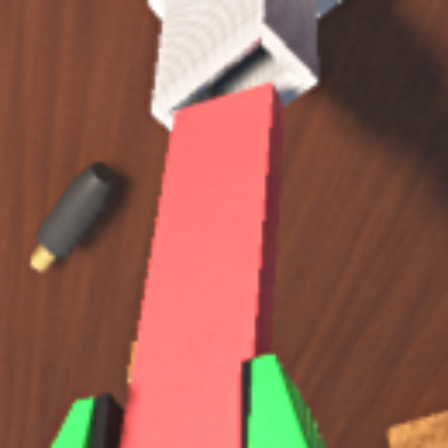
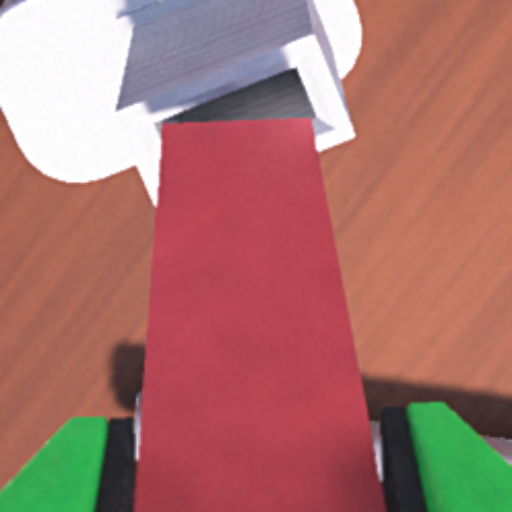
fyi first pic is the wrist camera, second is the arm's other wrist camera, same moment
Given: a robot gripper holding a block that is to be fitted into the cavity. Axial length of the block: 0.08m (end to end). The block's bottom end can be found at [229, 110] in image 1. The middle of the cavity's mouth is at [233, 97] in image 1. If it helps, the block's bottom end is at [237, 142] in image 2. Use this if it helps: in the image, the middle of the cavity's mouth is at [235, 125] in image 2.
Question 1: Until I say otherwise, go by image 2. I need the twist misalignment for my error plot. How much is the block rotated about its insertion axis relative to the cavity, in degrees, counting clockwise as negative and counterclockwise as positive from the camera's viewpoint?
-20.5°
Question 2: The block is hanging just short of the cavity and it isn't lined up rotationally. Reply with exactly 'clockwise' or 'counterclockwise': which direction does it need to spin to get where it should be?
counterclockwise
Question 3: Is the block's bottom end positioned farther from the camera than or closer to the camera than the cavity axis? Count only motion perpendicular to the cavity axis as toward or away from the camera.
Farther
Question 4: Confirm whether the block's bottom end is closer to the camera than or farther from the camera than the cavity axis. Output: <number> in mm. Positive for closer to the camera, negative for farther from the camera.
-0.6
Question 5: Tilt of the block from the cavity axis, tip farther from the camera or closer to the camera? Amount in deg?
Closer, 2.6°
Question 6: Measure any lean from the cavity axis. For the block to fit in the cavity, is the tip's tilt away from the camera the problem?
No
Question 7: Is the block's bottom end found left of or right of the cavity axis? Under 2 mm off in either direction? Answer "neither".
neither
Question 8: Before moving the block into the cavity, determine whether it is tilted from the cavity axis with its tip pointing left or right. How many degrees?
Left, 0.8°
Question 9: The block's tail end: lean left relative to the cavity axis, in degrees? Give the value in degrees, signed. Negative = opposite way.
-0.8
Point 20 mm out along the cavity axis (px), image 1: [228, 174]
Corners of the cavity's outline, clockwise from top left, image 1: [179, 114], [260, 49], [289, 79], [208, 140]
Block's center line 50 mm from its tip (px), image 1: [205, 324]
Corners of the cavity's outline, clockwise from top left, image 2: [151, 127], [297, 70], [318, 122], [174, 178]
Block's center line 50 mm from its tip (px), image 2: [251, 383]
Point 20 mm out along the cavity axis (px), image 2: [236, 190]
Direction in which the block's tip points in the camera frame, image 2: [-0.08, -0.24, 0.97]
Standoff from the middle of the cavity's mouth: 4.4 mm
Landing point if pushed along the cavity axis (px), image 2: [237, 129]
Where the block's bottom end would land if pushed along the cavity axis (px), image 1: [230, 94]
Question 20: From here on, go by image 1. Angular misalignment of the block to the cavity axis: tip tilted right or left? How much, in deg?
Right, 1.8°
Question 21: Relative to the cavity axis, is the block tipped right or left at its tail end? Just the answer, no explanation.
Left
